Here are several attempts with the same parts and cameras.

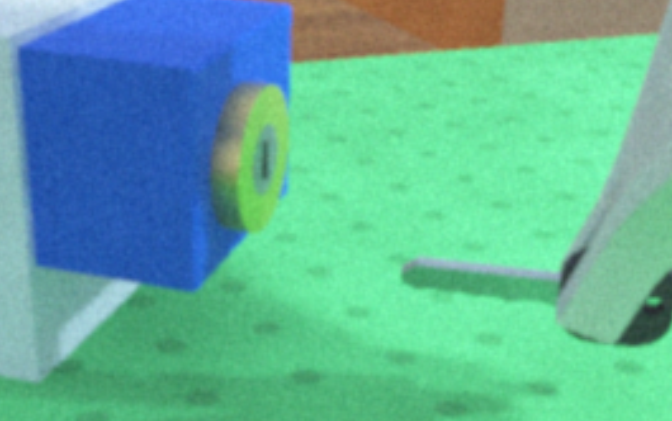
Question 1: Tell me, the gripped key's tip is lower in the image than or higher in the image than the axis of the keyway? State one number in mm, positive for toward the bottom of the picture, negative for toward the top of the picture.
16.5
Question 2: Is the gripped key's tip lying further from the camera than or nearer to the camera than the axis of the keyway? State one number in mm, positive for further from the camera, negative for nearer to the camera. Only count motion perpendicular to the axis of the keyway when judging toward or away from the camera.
6.4
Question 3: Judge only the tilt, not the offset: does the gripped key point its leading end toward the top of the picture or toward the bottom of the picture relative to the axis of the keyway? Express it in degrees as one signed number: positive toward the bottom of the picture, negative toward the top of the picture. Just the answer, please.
2
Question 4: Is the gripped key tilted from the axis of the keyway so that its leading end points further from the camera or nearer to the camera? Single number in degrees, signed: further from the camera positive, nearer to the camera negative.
-5
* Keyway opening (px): (265, 159)
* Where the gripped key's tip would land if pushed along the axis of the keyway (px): (262, 251)

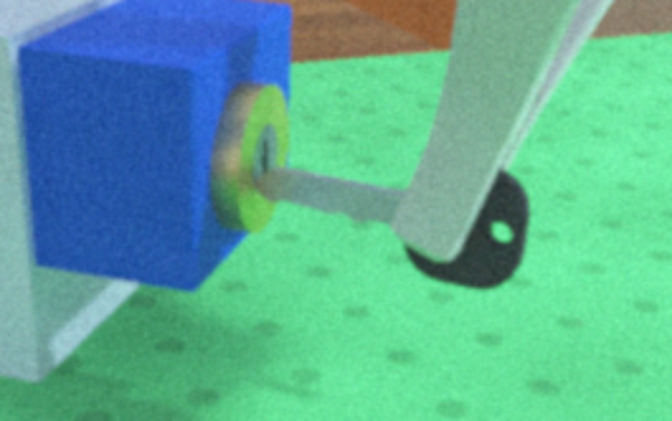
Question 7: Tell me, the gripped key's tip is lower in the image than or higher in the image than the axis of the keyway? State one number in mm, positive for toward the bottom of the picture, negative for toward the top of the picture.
4.3
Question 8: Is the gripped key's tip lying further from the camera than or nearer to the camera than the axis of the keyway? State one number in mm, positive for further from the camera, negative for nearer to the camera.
-2.8
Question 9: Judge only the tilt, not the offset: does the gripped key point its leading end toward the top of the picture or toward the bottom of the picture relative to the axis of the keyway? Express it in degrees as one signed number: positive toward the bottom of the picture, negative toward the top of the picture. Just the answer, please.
-3
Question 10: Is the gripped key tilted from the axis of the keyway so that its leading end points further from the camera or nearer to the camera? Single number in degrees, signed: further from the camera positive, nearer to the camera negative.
7
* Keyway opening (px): (265, 159)
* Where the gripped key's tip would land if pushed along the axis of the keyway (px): (256, 183)

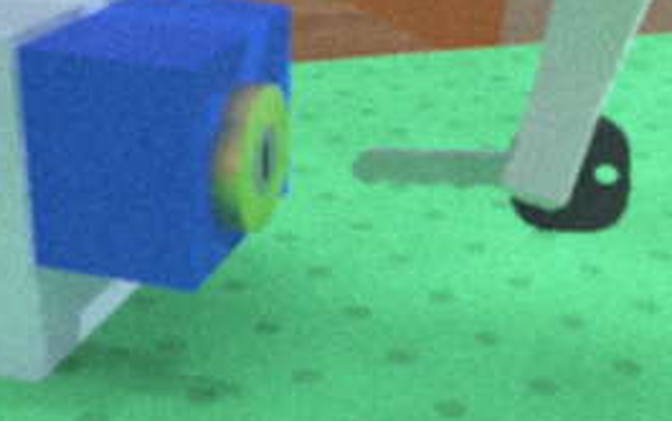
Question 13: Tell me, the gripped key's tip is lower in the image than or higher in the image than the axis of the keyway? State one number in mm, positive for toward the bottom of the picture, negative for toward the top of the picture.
-0.7
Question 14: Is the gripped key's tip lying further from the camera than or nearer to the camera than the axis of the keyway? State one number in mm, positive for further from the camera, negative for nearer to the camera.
3.4
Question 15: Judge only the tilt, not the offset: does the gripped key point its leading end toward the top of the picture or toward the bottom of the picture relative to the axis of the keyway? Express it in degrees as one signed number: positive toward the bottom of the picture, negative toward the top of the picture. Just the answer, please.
6
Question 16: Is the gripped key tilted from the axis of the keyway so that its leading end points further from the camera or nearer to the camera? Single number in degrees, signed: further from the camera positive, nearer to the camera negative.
2
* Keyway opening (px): (265, 159)
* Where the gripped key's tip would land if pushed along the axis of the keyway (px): (271, 156)

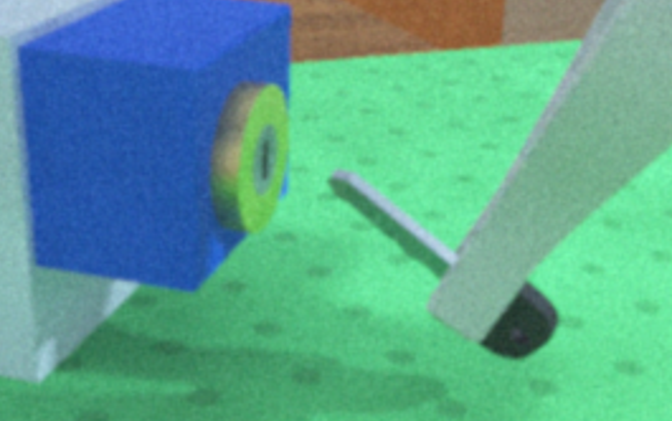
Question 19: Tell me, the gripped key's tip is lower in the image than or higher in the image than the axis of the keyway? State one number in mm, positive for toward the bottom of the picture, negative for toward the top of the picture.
1.0
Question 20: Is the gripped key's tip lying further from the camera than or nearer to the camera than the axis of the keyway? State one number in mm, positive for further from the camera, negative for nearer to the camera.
1.9
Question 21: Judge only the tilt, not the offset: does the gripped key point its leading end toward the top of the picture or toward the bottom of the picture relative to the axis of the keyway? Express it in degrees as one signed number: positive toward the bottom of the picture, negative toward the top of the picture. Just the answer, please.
-31
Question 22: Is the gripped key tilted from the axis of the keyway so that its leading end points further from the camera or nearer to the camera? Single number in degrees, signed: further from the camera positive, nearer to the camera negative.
-14
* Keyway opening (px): (265, 159)
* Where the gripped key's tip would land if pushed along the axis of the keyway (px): (267, 165)

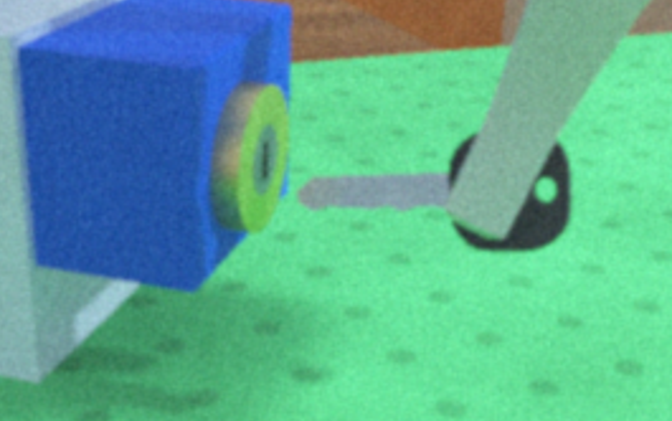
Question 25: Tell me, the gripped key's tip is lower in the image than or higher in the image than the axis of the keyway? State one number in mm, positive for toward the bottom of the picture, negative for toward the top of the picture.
5.6
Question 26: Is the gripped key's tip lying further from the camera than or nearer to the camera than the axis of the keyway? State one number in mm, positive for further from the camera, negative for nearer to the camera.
2.8
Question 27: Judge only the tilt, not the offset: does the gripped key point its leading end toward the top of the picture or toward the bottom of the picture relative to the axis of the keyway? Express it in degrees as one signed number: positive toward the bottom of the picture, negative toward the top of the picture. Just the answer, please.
9
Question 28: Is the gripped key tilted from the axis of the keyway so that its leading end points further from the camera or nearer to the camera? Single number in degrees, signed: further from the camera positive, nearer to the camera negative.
6
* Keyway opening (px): (265, 159)
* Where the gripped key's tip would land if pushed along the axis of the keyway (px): (265, 191)

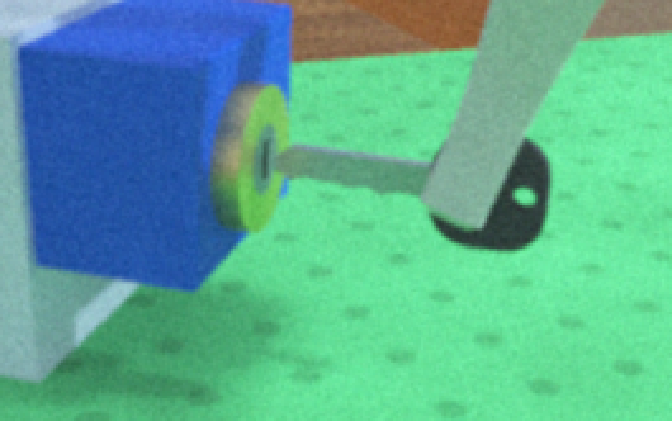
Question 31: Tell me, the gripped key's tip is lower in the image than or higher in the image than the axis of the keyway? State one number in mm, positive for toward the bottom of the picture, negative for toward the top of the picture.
0.0
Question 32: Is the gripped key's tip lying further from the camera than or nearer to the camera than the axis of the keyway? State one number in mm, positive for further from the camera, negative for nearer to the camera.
0.0
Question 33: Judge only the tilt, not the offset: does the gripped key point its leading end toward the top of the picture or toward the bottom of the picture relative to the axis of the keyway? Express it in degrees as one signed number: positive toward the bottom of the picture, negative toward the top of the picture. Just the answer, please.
0
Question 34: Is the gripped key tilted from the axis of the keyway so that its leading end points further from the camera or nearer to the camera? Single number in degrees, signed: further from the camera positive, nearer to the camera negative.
0
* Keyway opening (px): (265, 159)
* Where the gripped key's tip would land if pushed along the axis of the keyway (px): (265, 159)
